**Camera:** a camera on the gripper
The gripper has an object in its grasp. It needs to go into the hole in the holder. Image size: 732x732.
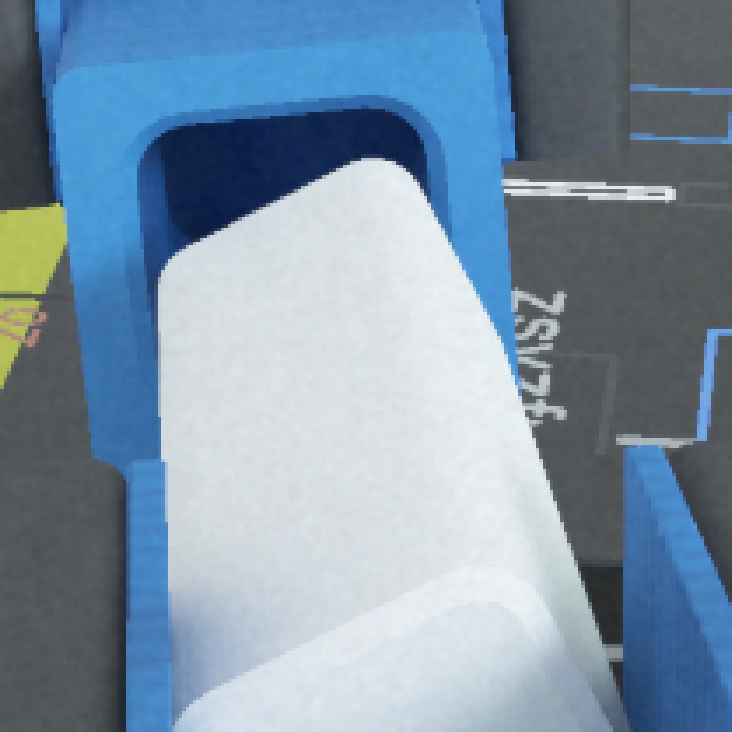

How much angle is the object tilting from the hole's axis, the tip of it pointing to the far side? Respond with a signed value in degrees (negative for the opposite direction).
1
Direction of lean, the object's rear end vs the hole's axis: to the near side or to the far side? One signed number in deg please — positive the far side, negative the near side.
-1
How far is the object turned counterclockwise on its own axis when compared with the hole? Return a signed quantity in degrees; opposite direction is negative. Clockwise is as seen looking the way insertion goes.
22
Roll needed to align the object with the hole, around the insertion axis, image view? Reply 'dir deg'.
cw 22
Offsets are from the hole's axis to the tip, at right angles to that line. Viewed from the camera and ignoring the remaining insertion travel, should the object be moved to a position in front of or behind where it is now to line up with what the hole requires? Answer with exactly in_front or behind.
in_front
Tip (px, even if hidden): (331,323)
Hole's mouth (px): (289,261)
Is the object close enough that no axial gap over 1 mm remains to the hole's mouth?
No
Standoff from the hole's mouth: 7 mm
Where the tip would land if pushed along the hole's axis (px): (328,286)
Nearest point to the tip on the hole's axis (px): (291,296)
